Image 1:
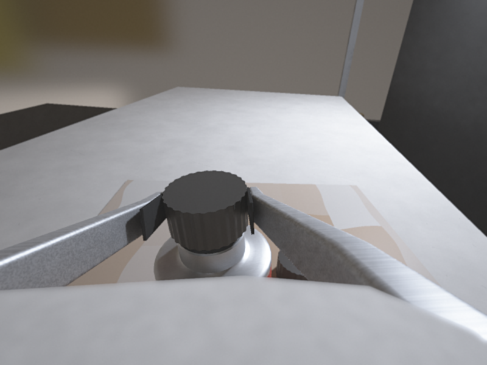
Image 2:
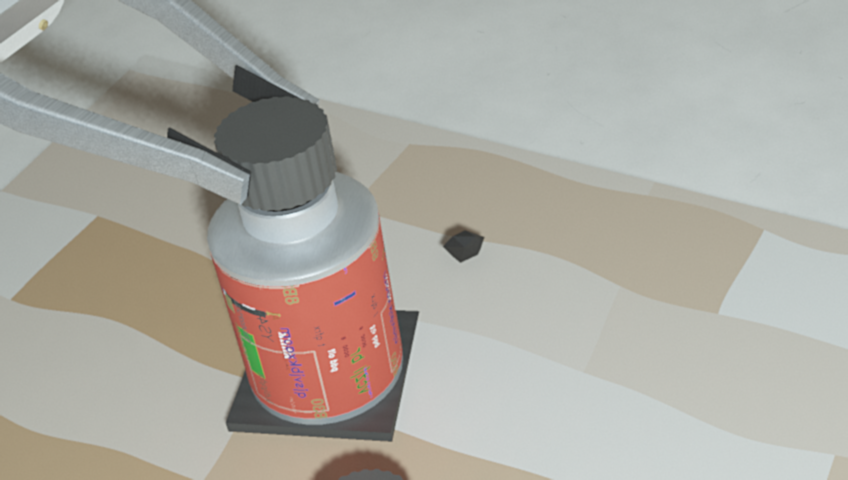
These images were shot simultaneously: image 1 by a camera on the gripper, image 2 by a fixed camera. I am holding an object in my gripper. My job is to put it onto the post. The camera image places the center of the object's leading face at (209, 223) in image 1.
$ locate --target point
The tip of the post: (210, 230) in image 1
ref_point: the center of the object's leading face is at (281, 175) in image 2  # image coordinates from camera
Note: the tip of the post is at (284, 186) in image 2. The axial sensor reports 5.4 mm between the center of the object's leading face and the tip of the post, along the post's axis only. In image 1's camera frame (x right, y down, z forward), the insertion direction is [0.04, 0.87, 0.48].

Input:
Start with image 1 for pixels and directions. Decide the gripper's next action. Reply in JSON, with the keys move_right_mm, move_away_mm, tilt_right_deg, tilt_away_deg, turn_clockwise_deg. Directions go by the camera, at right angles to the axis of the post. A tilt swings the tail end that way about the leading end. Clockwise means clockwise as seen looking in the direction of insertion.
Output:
{"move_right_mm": 0.0, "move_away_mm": 0.0, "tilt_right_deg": 0, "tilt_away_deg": 0, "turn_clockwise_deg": 0}
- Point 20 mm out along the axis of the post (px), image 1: (206, 201)
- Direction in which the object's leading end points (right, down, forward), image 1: [0.04, 0.87, 0.49]
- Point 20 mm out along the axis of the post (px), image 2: (274, 145)
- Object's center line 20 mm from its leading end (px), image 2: (272, 134)
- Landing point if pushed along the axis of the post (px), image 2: (284, 186)
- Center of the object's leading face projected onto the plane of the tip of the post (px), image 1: (210, 230)
